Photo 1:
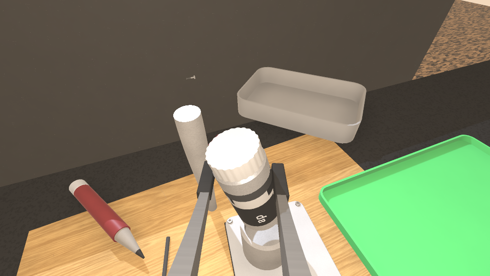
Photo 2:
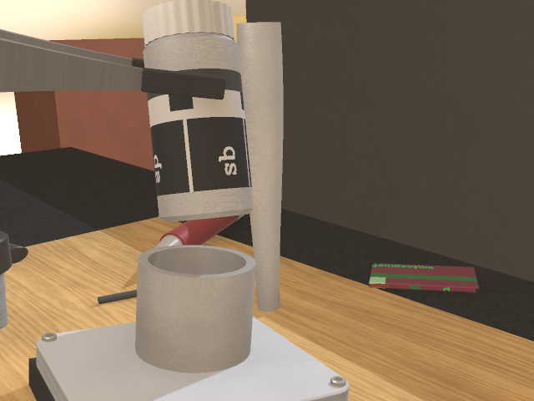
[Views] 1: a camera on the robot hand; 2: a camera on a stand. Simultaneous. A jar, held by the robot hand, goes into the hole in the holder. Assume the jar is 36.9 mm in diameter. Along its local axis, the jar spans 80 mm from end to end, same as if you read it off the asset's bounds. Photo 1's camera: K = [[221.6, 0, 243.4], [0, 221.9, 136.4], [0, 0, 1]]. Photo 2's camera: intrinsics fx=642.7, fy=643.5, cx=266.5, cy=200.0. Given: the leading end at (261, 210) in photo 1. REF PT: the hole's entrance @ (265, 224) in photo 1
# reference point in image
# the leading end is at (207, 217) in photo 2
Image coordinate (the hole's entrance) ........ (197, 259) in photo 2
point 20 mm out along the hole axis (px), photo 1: (265, 211)
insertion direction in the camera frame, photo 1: [0.06, 0.79, 0.60]
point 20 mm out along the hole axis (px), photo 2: (199, 209)
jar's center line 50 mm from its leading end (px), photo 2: (194, 90)
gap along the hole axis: 16 mm
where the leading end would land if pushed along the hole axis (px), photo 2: (205, 257)
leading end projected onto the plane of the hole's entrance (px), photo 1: (261, 220)
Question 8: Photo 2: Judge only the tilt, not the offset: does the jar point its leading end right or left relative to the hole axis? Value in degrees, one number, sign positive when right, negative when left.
8
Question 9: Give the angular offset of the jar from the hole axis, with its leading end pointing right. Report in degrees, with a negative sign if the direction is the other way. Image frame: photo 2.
8
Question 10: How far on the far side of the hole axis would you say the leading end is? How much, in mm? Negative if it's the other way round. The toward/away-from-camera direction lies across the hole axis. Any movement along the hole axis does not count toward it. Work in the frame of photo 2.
4
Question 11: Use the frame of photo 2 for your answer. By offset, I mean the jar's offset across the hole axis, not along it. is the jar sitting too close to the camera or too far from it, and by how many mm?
too far from the camera, 4 mm
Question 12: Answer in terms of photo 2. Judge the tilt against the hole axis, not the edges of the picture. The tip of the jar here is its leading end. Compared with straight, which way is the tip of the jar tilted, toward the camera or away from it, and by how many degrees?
Toward the camera, 11°
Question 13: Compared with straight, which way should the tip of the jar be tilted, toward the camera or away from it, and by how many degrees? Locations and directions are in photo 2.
Away from the camera, 11°
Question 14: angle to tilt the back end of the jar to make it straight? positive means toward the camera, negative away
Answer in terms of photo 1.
-6°
